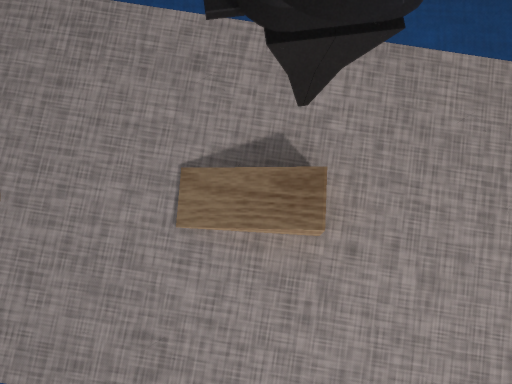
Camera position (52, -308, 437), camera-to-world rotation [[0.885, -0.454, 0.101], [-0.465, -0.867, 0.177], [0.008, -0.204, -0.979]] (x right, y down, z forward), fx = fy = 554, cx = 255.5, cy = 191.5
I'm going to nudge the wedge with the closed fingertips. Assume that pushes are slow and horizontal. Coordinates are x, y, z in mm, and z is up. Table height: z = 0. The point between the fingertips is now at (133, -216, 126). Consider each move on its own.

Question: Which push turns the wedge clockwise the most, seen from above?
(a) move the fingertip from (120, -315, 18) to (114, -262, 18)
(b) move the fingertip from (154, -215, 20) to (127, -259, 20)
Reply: (b)
